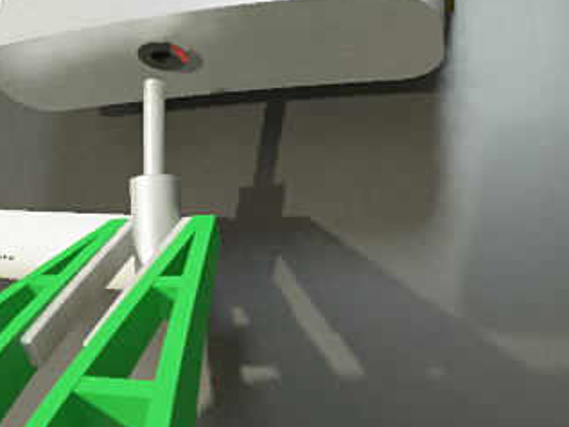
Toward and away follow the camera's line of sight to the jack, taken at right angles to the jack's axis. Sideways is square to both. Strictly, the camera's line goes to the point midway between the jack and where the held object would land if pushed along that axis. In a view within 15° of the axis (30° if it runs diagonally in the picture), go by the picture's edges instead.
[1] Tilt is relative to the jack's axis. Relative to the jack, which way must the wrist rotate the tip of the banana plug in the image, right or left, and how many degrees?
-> Right, 11 degrees
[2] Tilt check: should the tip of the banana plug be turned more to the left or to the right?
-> right
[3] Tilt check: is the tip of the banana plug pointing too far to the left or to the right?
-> left
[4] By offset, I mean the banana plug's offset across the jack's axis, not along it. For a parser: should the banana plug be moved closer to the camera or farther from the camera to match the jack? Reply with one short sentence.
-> It should be moved closer to the camera.
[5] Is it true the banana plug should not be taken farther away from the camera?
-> Yes
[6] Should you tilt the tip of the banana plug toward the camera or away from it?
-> away
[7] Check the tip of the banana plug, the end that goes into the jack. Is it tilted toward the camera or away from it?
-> Toward the camera
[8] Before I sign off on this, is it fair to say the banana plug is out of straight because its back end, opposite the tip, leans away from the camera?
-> Yes
